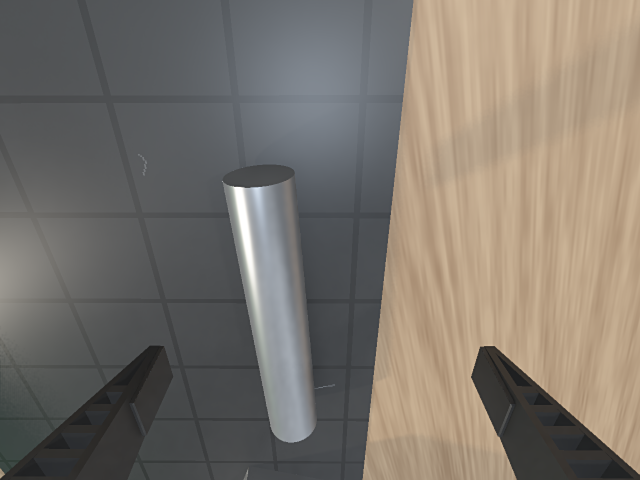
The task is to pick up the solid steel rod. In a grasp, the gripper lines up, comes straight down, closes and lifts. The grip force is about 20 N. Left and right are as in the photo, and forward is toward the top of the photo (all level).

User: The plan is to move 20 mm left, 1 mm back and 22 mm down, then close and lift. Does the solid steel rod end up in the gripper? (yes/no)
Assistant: no
